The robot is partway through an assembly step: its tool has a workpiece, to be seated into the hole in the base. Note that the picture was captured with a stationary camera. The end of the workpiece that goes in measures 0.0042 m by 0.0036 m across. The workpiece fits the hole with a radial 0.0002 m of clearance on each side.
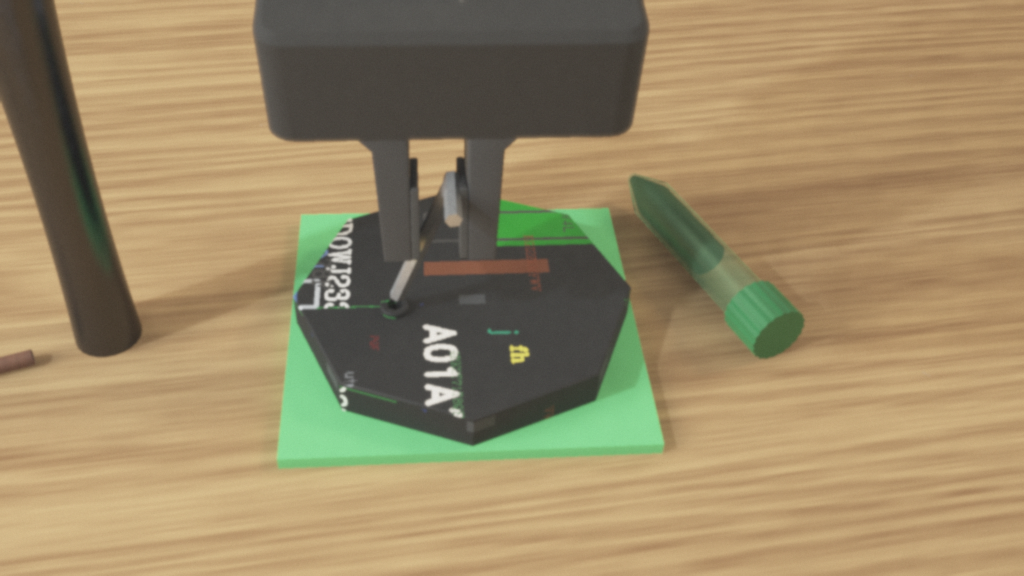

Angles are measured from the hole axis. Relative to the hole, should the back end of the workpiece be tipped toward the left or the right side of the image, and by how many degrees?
Toward the left side, 21 degrees
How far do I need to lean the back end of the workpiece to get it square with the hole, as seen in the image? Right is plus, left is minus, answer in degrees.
-21°
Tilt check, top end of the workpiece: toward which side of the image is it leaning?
Right
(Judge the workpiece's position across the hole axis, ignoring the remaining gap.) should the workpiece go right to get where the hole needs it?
no
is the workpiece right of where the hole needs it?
yes
